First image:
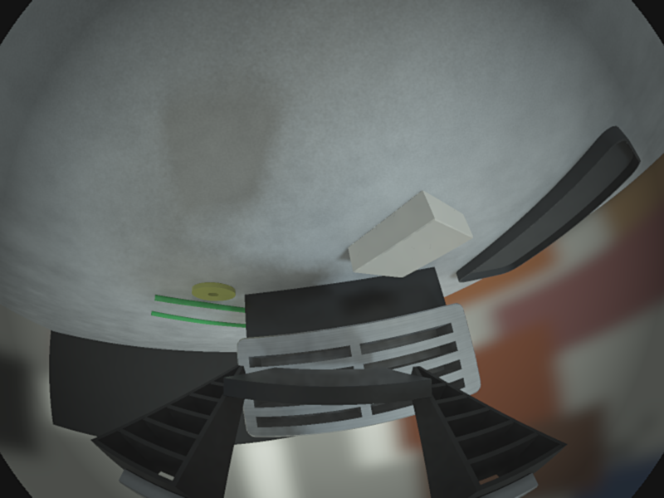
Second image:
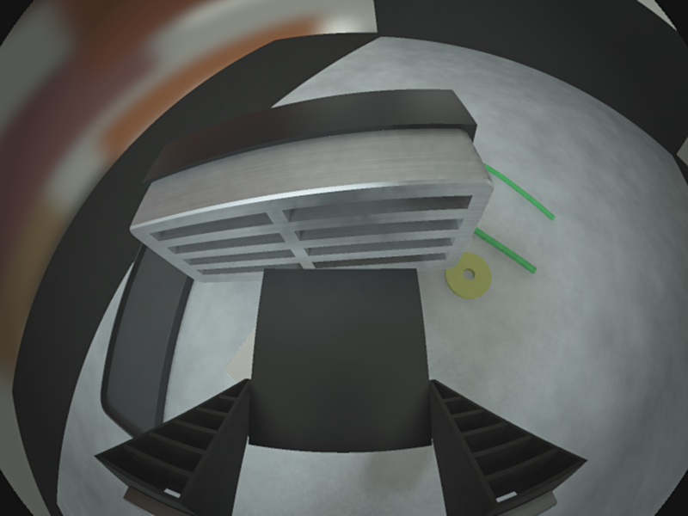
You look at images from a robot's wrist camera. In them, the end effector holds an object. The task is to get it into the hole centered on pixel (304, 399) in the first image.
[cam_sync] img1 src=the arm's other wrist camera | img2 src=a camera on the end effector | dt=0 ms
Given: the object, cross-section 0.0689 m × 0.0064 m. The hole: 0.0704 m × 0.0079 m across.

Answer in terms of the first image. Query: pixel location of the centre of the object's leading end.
(329, 374)
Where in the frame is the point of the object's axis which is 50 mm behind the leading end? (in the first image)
(328, 385)
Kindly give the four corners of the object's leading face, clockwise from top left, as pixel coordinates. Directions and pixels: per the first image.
(274, 367), (384, 367), (384, 377), (274, 377)
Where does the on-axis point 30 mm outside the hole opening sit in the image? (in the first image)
(298, 407)
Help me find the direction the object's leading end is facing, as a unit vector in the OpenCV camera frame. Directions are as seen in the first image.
[0.00, 0.41, 0.91]
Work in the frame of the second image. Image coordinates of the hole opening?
(379, 229)
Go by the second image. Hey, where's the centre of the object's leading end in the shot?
(340, 271)
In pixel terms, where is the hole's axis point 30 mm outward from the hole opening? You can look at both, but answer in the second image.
(384, 299)
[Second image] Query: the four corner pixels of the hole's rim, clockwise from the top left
(293, 231), (463, 218), (459, 229), (299, 241)
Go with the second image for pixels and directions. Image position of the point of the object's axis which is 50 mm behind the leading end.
(339, 387)
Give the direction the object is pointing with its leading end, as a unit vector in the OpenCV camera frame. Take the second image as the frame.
[0.00, -0.86, 0.51]
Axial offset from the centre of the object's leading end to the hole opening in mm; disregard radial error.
10.7 mm
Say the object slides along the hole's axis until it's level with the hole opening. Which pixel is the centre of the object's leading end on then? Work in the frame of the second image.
(340, 250)
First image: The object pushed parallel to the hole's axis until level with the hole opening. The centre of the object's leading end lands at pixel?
(329, 373)
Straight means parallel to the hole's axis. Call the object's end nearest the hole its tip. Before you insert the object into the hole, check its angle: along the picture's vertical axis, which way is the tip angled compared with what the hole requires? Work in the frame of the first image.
Up
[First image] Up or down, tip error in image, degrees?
Up 3°
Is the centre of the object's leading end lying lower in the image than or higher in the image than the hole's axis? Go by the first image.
Higher
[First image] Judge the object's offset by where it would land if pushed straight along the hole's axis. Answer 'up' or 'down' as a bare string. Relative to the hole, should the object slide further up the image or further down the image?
down
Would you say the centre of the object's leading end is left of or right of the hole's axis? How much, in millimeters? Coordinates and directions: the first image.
Right, 16.2 mm
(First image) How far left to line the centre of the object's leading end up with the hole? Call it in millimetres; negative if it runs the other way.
+16.2
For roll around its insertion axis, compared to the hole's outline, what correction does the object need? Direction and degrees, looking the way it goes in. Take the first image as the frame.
Counterclockwise 9°
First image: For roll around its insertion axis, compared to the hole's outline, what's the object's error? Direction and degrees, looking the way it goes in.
Clockwise 9°
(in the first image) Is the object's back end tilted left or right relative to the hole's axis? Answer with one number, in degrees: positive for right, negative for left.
0
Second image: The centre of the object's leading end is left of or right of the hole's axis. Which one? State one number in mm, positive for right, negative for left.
-17.4
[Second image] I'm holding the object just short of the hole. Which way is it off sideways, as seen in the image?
Left.
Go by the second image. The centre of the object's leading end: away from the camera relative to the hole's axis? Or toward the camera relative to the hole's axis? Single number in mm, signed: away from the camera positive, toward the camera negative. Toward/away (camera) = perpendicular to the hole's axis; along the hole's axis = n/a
+17.1
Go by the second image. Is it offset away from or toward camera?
Away
